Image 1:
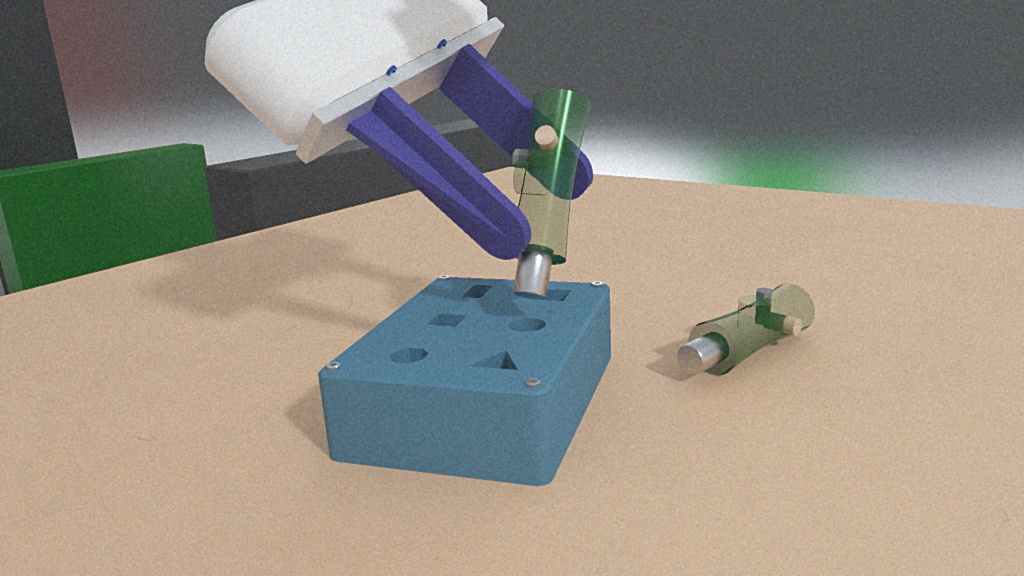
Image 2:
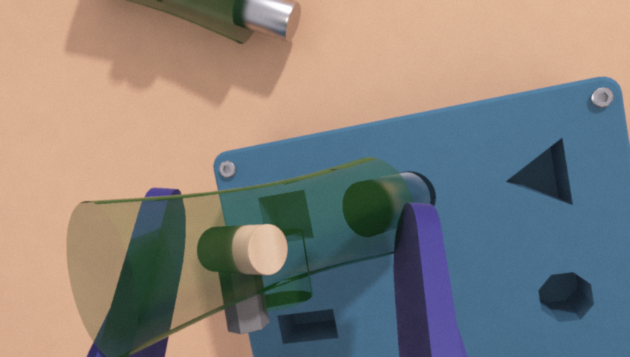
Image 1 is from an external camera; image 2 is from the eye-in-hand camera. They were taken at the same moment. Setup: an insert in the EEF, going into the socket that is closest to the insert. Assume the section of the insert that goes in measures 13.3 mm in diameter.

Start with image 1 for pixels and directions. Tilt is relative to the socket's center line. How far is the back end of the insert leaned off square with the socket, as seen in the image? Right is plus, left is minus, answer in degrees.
12°
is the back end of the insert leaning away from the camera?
yes
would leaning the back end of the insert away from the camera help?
no
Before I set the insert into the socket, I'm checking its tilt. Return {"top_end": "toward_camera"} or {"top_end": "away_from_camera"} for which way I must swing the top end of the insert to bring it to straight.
{"top_end": "toward_camera"}
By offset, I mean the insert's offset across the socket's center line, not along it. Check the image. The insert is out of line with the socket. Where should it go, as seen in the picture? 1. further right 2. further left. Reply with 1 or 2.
2
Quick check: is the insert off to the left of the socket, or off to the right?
It's off to the right.
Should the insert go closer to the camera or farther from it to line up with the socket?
Farther
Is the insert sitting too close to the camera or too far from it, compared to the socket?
Too close
